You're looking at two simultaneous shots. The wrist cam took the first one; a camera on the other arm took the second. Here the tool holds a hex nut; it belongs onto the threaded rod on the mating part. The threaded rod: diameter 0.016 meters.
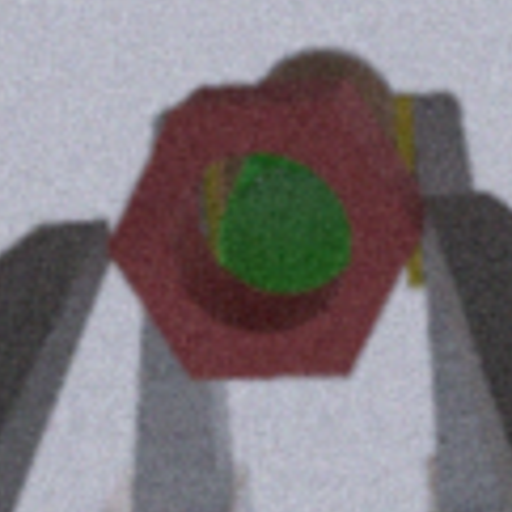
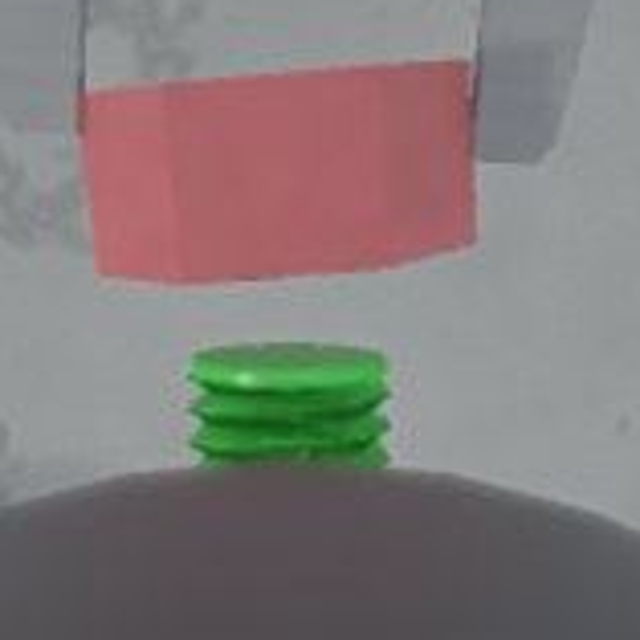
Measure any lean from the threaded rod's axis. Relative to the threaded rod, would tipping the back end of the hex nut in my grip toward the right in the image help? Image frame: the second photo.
Yes

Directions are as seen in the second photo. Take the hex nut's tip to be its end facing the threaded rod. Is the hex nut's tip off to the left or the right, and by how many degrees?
The right, 5°

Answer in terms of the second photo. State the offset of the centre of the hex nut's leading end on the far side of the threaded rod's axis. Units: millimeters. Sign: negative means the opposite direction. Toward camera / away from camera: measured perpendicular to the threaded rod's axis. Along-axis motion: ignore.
5.4

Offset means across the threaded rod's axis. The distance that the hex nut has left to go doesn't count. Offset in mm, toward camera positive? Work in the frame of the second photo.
-5.4 mm

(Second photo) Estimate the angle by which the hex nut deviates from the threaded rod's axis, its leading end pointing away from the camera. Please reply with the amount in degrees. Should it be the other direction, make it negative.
0
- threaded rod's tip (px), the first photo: [292, 245]
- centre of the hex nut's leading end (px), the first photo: [282, 208]
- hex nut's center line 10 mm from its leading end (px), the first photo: [266, 233]
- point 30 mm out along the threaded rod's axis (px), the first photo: [270, 332]
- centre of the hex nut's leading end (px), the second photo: [287, 261]
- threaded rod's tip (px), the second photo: [289, 355]
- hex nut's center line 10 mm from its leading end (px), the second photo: [276, 126]
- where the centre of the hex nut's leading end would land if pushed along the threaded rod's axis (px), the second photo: [287, 346]
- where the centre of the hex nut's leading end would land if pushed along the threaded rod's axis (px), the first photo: [287, 193]
